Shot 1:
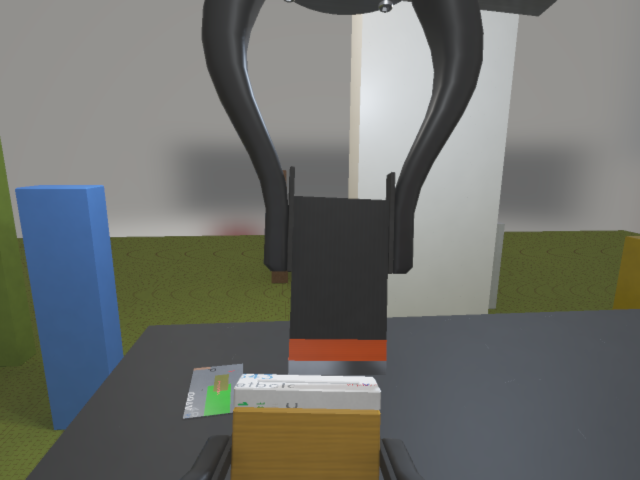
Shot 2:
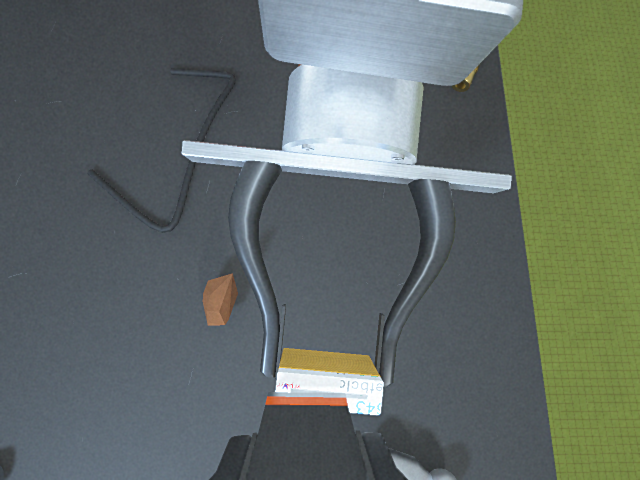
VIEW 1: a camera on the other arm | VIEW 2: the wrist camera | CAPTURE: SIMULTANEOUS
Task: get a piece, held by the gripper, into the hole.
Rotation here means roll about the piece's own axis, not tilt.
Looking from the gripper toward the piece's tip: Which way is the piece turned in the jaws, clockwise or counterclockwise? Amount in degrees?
Clockwise, 1.8 degrees

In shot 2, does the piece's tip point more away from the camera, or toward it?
Away
